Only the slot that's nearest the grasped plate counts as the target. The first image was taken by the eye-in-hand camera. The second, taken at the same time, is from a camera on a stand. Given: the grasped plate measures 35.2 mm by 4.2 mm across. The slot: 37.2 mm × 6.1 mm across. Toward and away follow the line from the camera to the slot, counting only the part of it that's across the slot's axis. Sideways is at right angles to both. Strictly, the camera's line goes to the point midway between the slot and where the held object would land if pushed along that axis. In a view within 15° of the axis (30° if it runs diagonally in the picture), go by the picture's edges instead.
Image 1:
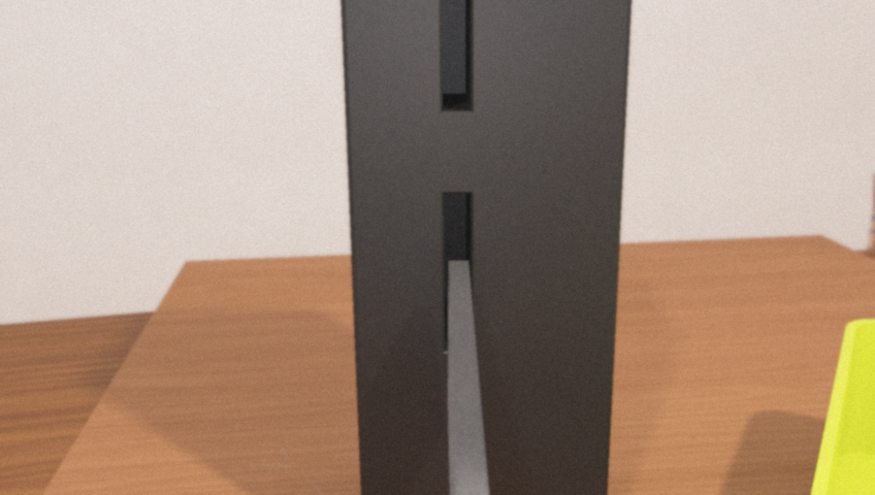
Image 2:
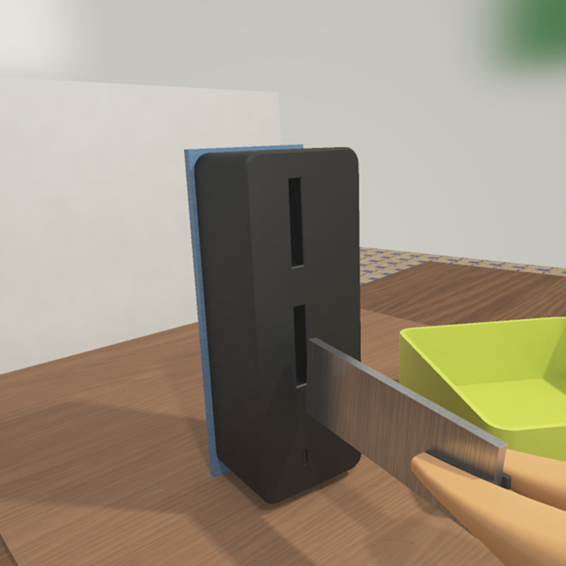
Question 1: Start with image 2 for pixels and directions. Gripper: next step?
Tilt the grasped plate's back end 4° toward the top of the picture and 3° nearer to the camera, pivoting on its tip. Move the grasped plate 9.7 mm toward the top of the picture and 6.4 mm nearer to the camera. Then guide it straight in.
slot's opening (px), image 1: (457, 275)
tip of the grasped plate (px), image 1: (457, 333)
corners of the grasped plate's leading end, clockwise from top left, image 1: (448, 260), (468, 260), (466, 402), (447, 402)
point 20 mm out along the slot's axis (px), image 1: (459, 305)
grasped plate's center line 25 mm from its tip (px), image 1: (460, 393)
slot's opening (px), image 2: (301, 346)
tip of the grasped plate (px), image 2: (310, 375)
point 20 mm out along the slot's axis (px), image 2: (329, 358)
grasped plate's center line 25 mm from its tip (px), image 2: (347, 398)
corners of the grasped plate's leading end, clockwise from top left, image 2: (307, 339), (315, 337), (312, 408), (305, 411)
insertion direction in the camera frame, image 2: [-0.56, -0.17, 0.81]
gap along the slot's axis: 6.3 mm
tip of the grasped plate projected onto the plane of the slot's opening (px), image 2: (301, 370)
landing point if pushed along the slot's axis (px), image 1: (457, 323)
